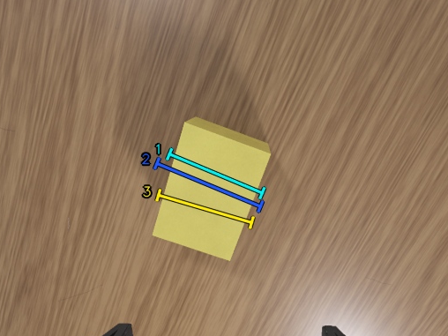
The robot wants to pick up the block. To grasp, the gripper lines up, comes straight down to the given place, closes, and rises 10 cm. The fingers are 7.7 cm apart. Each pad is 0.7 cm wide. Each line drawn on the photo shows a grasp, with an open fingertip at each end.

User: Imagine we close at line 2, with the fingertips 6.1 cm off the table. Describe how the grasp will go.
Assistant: The fingers miss it, and close on air.
